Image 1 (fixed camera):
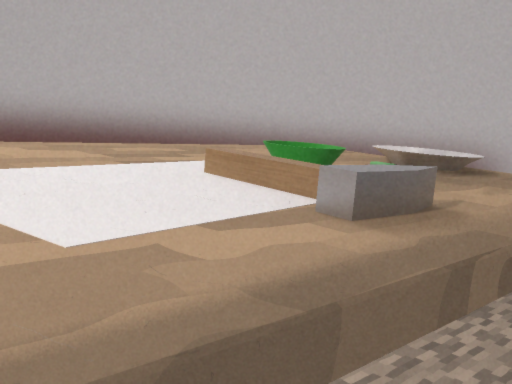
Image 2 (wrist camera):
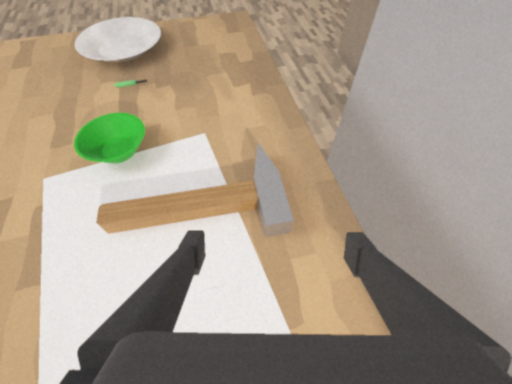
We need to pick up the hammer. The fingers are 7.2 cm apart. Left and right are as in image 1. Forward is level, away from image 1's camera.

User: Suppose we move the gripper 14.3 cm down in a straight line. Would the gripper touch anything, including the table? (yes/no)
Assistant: yes
